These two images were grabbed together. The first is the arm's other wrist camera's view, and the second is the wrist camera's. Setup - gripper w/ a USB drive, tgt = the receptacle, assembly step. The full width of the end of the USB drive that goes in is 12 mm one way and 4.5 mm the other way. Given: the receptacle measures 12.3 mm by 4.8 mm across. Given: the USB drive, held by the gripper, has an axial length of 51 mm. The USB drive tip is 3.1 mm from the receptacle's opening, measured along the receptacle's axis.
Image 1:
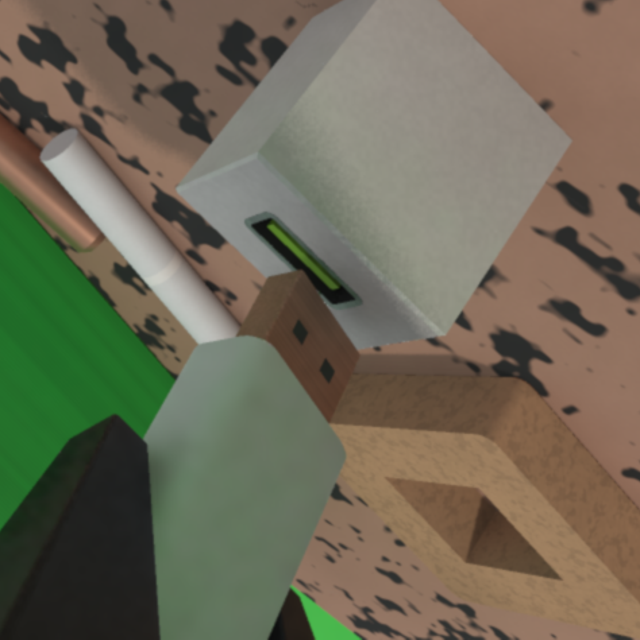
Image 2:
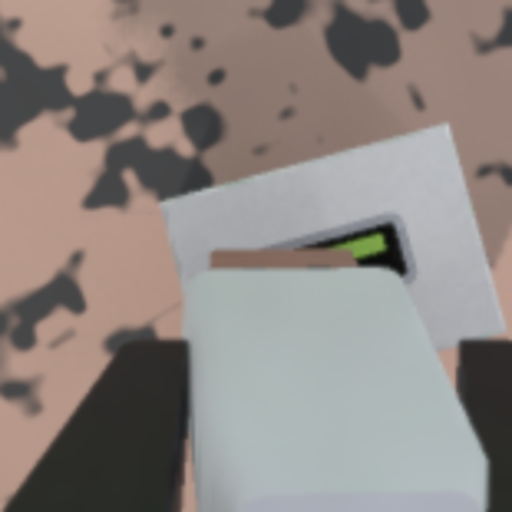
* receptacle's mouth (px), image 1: [303, 261]
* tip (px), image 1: [315, 315]
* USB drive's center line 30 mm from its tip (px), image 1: [197, 549]
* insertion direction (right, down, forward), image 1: [0.57, -0.70, 0.43]
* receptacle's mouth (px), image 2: [333, 266]
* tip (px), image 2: [280, 274]
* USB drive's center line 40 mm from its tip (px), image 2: [336, 478]
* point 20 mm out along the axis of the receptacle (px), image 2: [344, 269]
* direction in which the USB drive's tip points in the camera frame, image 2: [-0.11, -0.13, 0.99]
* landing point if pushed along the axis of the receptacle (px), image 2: [280, 274]
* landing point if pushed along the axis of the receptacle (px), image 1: [331, 292]
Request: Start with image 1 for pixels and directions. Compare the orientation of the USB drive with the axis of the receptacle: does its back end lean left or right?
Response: right
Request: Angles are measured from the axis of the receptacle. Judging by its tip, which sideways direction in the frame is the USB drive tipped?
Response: Left
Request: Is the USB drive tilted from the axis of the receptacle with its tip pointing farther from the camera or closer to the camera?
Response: farther
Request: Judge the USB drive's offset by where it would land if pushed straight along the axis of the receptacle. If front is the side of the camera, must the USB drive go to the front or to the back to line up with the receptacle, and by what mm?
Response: To the front, 2.1 mm.
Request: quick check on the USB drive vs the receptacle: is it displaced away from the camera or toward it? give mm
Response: away from the camera, 2.1 mm
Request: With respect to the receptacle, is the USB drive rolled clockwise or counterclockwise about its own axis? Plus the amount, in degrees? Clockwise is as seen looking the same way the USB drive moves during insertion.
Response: clockwise, 15°
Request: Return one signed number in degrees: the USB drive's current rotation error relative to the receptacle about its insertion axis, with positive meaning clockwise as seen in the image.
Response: 15
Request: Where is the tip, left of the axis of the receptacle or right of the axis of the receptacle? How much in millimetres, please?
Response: right, 4.1 mm
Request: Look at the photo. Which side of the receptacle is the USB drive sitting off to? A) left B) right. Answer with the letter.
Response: B
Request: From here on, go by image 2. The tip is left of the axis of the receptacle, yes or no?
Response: yes
